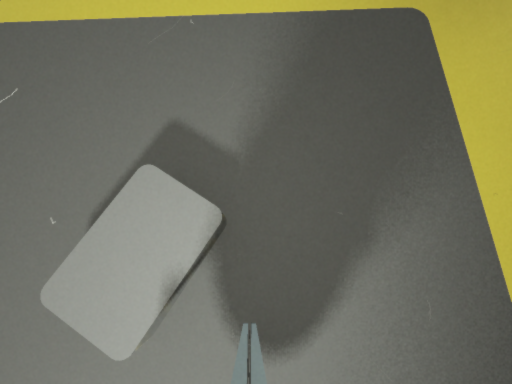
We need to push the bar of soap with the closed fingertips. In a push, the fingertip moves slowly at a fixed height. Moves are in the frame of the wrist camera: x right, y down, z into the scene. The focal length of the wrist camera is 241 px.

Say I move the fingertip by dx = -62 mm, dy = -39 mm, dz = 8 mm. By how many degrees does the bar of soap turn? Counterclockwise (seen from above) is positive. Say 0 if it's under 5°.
0

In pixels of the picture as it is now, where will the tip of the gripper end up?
(139, 249)

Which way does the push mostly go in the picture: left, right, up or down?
left

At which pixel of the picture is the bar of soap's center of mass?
(145, 253)
